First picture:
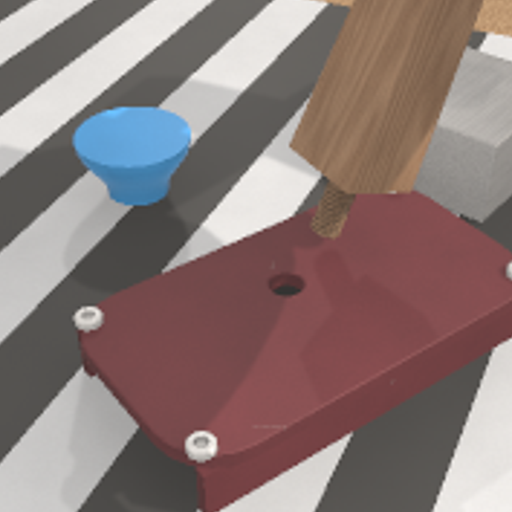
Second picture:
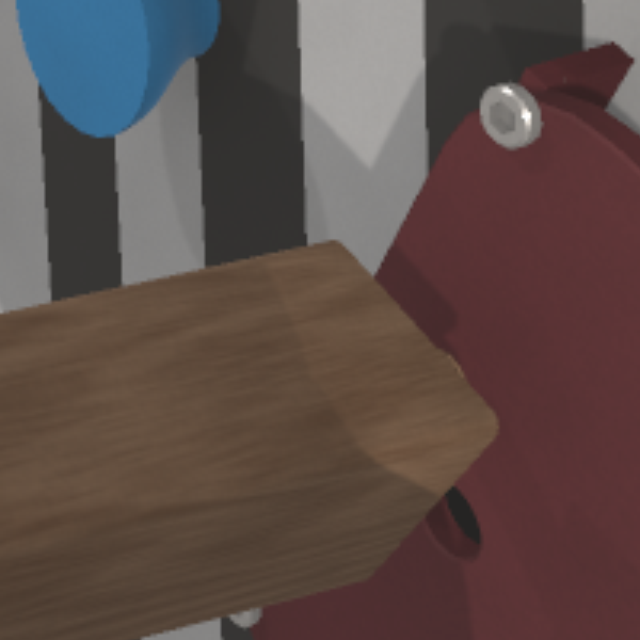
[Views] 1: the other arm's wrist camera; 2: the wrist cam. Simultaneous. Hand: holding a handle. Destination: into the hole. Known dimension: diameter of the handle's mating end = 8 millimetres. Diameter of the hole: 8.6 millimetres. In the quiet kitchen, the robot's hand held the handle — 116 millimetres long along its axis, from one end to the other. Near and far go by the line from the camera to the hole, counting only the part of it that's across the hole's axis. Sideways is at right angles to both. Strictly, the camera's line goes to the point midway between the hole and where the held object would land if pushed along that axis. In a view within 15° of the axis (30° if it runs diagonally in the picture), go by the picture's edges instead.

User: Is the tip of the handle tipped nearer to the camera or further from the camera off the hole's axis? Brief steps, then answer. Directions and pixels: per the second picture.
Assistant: If it were straight, the handle would be seen about 51° from end-on
It's seen about 30° from end-on
Its rear end leans 51 - 30 = 21° nearer to the camera, so its tip points further from the camera
=> Further

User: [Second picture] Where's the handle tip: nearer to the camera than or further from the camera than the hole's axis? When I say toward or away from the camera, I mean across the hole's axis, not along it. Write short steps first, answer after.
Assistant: The second picture: tip at [435, 384], hole at [448, 519]
The first picture: tip at [324, 230], hole at [286, 283]
Let g be the gap along the axis, d the offset away from the second picture's camera, and s the offset downward in the second picture
s ≈ -12.4 mm
In the second picture it looks -5.7 mm out along the axis: 0.79 g + 0.61 d + 0.02 s = -5.7
In the first picture it looks 9.4 mm across the axis (right is positive): -0.95 d + 0.32 s = 9.4
Solving: g = 4.0 mm, d = -14.1 mm
=> Nearer

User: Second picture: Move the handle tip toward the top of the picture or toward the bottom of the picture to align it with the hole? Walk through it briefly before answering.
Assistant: Tip at [435, 384], hole at [448, 519]
Gap along the axis ≈ 4.1 mm
Pushed straight in, it lands at [462, 373]
Its miss has a component of 127.4 px toward the top of the picture
Scale that way ≈ 10.25 px/mm
Offset = 127.4 / 10.25 = 12.4 mm
=> Down

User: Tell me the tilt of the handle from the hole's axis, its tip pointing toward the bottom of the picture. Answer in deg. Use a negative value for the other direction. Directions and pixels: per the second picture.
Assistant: 4
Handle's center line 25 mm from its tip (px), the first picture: [361, 142]
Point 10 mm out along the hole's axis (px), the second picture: [382, 551]
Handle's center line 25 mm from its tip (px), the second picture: [305, 416]
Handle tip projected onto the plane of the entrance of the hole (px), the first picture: [324, 243]

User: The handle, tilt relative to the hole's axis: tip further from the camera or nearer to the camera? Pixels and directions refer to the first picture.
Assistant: Nearer

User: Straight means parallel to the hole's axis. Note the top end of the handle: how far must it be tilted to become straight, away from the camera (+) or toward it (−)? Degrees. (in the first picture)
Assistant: -11°
